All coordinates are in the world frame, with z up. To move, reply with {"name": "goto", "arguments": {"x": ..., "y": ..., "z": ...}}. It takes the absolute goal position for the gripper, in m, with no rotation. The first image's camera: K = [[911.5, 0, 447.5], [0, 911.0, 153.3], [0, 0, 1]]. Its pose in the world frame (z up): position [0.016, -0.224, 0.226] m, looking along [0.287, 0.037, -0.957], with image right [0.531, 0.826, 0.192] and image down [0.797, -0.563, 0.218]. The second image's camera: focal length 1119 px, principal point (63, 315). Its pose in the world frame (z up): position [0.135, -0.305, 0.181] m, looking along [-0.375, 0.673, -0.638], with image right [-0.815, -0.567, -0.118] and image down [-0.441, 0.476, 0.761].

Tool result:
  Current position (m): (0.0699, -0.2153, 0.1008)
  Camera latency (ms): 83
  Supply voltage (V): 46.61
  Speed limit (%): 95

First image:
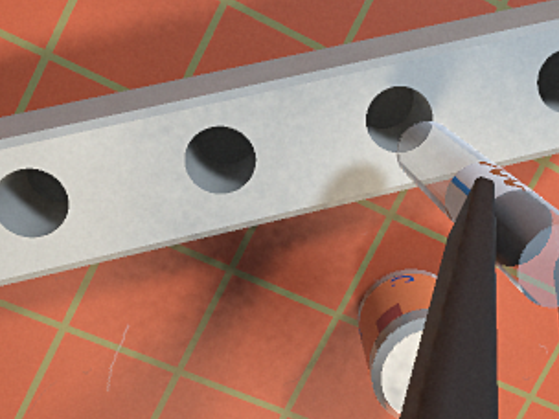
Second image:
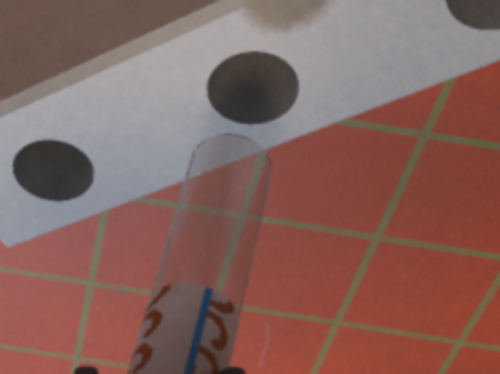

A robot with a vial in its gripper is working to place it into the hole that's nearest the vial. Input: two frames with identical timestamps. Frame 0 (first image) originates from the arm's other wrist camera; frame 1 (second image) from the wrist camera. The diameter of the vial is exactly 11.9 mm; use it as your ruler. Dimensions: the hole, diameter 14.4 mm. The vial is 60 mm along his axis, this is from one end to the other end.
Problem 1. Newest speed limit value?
95%
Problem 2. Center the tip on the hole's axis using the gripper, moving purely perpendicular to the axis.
{"name": "goto", "arguments": {"x": 0.0666, "y": -0.2158, "z": 0.1008}}
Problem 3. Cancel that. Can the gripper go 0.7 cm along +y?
{"name": "goto", "arguments": {"x": 0.0699, "y": -0.2083, "z": 0.1008}}
